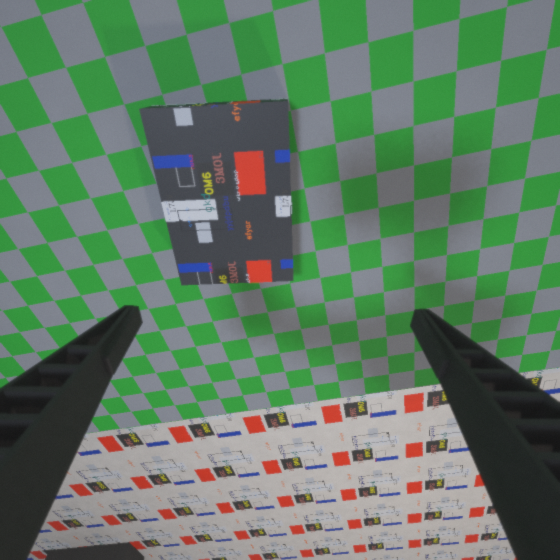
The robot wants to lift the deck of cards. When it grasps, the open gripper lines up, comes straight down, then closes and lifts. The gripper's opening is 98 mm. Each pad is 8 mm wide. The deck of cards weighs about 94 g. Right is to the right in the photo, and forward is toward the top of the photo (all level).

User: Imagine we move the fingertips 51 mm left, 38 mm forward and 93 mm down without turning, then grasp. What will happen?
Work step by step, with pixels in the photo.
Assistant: Open fingertips: (91, 151) and (273, 154)
Their height above the table: -3 mm
Way in: a finger hits the deck of cards at (276, 156).
Answer: A finger hits the deck of cards on the way in.
